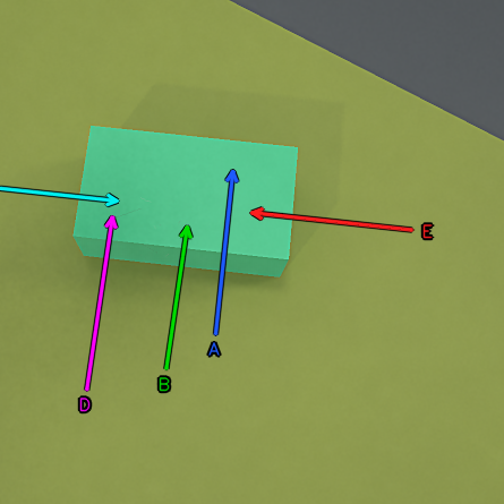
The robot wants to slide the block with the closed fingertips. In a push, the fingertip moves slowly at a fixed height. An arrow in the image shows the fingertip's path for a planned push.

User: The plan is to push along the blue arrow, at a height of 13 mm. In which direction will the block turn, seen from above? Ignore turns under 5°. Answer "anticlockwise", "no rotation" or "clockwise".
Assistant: anticlockwise
